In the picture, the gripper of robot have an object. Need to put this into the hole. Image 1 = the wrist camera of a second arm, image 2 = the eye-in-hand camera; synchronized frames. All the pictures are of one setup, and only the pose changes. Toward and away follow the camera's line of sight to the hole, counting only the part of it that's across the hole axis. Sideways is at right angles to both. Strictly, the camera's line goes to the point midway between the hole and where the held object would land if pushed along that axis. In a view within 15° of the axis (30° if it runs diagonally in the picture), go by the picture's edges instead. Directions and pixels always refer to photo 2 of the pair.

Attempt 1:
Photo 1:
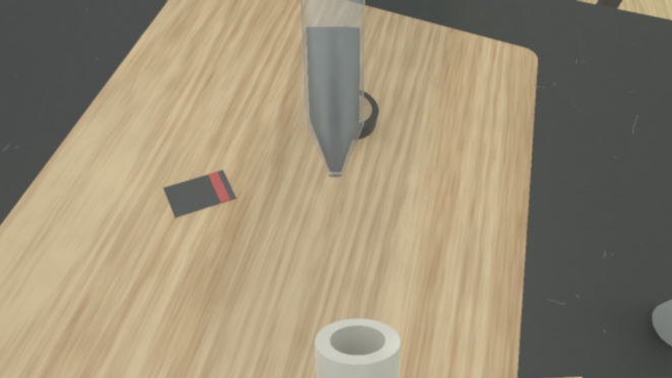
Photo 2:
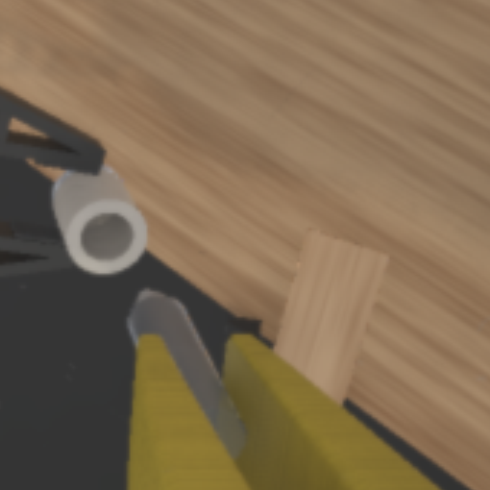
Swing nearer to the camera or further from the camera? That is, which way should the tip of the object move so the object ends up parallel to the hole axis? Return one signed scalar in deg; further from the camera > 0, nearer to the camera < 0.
-1

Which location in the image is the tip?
(146, 295)

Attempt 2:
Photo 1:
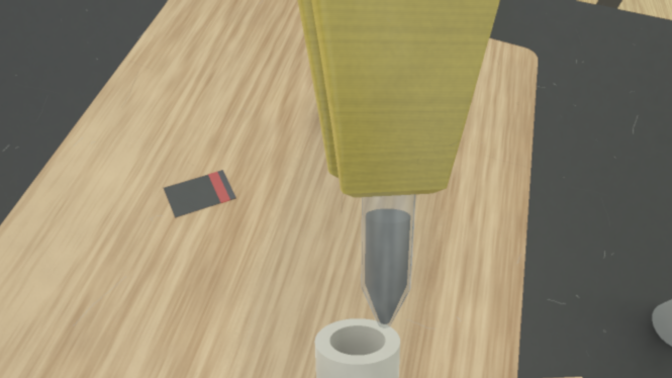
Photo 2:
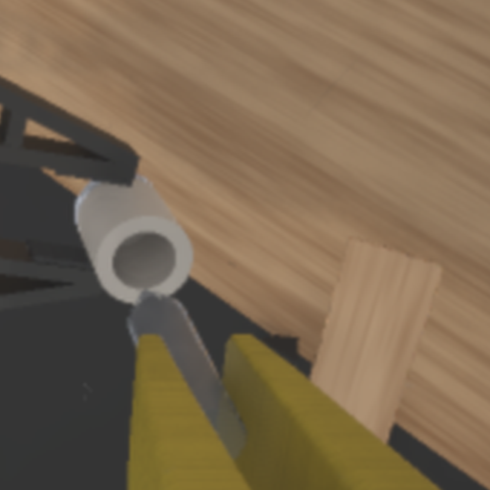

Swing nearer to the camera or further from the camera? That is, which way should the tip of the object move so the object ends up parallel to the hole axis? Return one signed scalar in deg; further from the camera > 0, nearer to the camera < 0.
-1

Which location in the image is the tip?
(146, 295)
